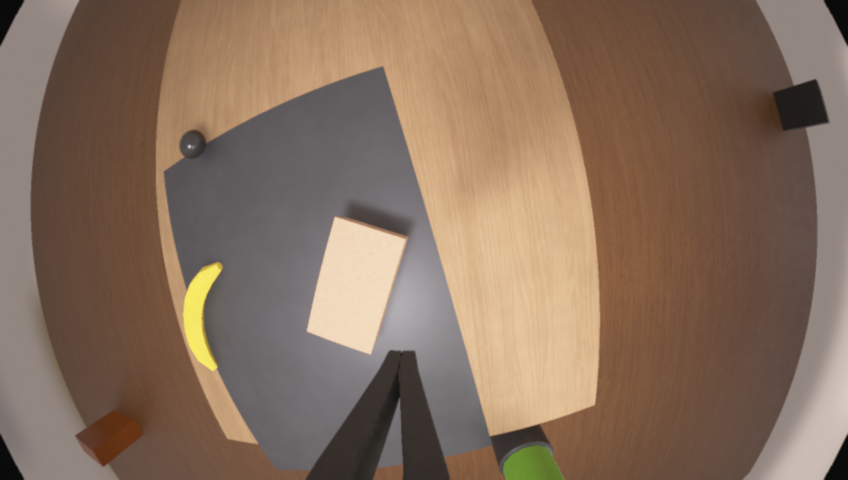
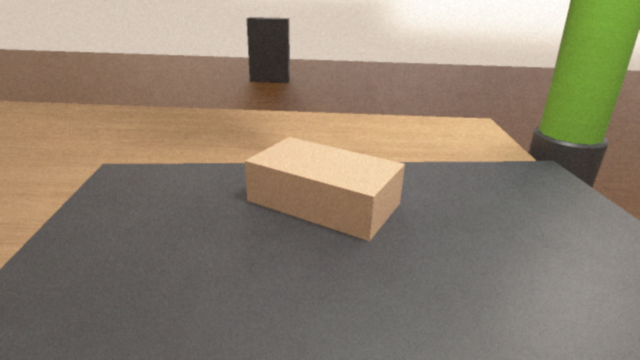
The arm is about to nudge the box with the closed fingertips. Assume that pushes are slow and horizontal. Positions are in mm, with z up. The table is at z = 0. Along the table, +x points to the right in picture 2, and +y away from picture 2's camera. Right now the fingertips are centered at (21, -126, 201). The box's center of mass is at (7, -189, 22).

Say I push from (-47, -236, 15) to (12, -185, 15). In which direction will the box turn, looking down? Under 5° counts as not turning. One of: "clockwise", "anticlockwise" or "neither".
neither
